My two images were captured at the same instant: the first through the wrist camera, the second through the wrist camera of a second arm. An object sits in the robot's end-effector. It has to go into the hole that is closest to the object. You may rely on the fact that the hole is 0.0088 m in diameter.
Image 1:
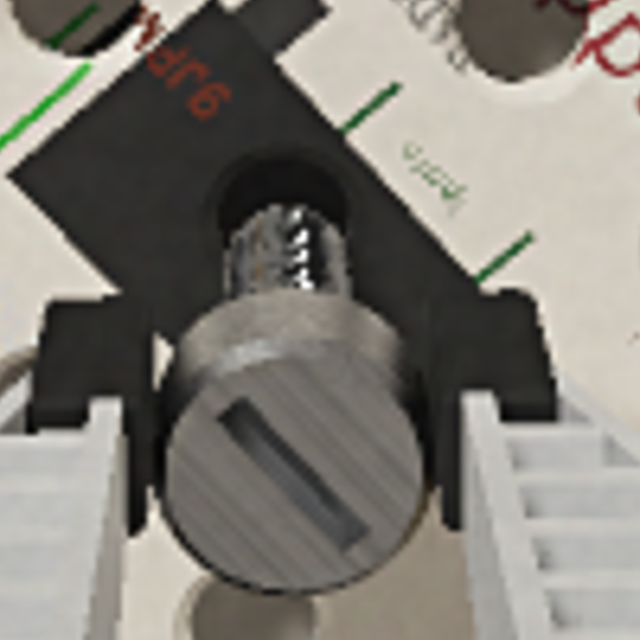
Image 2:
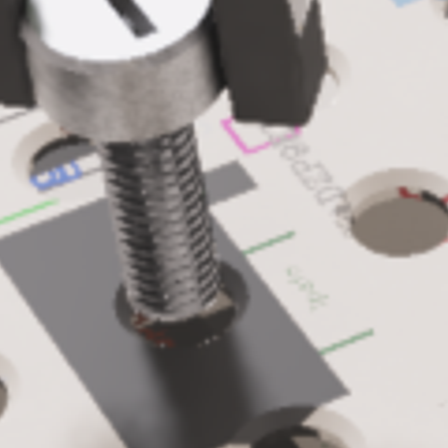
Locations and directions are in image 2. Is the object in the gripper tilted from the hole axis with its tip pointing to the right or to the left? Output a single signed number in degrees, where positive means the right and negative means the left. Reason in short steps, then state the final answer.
Tip at (174, 288)
20 mm back along its center line: (139, 104)
If it were straight, that would be at (151, 99)
The difference has a component of 13.0 px to the left
At about 13.12 px/mm, that's 13.0 / 13.12 = 1.0 mm
Its tail end leans asin(1.0 / 20) = 3° that way, so its tip points to the right
Answer: +3
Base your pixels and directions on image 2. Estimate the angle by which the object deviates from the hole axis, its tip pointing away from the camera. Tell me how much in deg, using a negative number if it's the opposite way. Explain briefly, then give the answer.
If it were straight, the object would be seen about 47° from end-on
It's seen about 45° from end-on
Its tail end leans 47 - 45 = 2° nearer to the camera, so its tip points further from the camera
Answer: +2
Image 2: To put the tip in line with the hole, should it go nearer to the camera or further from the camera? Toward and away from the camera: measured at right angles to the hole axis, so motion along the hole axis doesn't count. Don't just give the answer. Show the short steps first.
Image 2: tip at (174, 288), hole at (181, 299)
Image 1: tip at (287, 260), hole at (284, 225)
Let g be the gap along the axis, d the offset away from image 2's camera, and s the offset to the right in image 2
s ≈ -0.4 mm
In image 2 it looks 1.0 mm out along the axis: 0.72 g + 0.69 d = 1.0
In image 1 it looks 2.3 mm out along the axis: 0.32 g - 0.93 d - 0.19 s = 2.3
Solving: g = 2.8 mm, d = -1.4 mm
Answer: further
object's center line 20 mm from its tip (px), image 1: (291, 391)
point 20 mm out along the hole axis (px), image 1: (301, 337)
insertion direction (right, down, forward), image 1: [-0.04, -0.24, 0.97]
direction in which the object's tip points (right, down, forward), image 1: [0.00, -0.27, 0.96]
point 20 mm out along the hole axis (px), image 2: (159, 113)
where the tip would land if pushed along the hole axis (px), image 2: (177, 312)
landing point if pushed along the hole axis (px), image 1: (285, 247)
